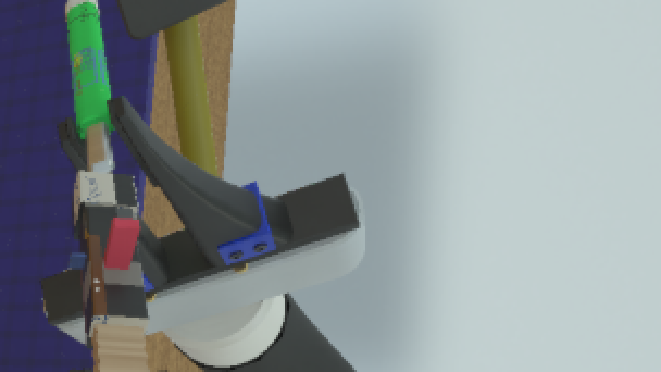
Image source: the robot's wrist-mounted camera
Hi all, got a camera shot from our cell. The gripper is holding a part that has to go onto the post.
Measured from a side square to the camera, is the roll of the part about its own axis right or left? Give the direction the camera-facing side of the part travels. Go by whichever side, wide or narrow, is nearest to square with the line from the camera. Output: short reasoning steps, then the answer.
Across its leading end, its midline runs from [74, 189] to [129, 193]
Square to the camera, that would run from [74, 195] to [130, 186]
So it's rolled about 16° right
Answer: Right
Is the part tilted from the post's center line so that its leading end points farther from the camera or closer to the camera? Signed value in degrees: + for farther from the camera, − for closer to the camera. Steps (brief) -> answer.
If it were straight, the part would be seen about 35° from end-on
It's seen about 35° from end-on
Its rear end leans 35 - 35 = 0°
Answer: 0
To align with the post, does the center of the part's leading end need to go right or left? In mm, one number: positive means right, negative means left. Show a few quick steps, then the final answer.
Leading end at [101, 191], post at [101, 170]
Gap along the axis ≈ 15.1 mm
Pushed straight on, it lands at [97, 152]
Its miss has a component of 2.0 px left
Scale that way ≈ 4.4 px/mm
Offset = 2.0 / 4.4 = 0.5 mm
Answer: 0.5
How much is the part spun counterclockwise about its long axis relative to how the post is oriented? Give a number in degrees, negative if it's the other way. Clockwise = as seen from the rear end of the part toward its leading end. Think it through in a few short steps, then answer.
Across its leading end, its midline runs from [74, 189] to [129, 193]
Matched to the post, that would run from [75, 199] to [129, 182]
So it's rolled about 27° clockwise
Answer: -27
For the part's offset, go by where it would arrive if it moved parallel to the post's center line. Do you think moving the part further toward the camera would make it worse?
Yes
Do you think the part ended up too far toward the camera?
Yes
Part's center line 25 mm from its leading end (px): [109, 266]
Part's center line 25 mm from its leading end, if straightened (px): [110, 266]
